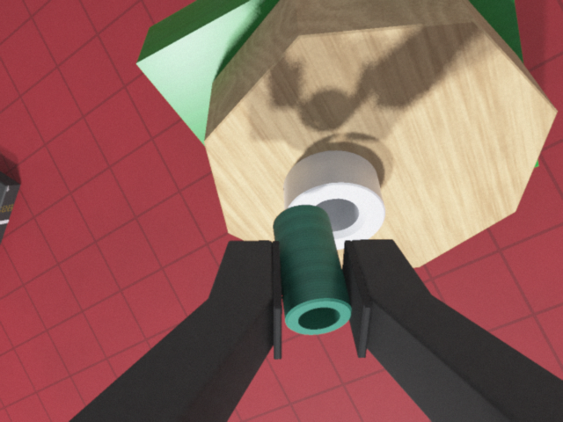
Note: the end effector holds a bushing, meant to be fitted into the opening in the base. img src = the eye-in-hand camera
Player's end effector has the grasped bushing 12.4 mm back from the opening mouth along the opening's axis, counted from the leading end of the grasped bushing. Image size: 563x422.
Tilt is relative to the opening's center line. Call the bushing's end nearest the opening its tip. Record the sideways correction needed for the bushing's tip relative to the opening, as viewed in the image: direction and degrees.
Right, 5.0°

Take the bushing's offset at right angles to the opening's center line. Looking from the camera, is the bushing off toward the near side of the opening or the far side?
Near side

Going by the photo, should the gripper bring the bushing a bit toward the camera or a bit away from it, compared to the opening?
A bit away from the camera, 13.9 mm.

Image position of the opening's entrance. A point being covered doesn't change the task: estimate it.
(334, 219)

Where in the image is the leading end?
(301, 224)

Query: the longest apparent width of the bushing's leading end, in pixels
57

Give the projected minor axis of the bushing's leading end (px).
37

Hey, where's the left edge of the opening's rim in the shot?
(310, 222)

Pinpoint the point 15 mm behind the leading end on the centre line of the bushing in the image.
(312, 281)

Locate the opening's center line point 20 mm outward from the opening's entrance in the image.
(344, 285)

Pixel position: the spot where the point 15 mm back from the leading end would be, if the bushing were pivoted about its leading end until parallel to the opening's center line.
(305, 281)

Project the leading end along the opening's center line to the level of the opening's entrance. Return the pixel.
(298, 184)

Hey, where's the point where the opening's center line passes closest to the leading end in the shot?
(340, 258)
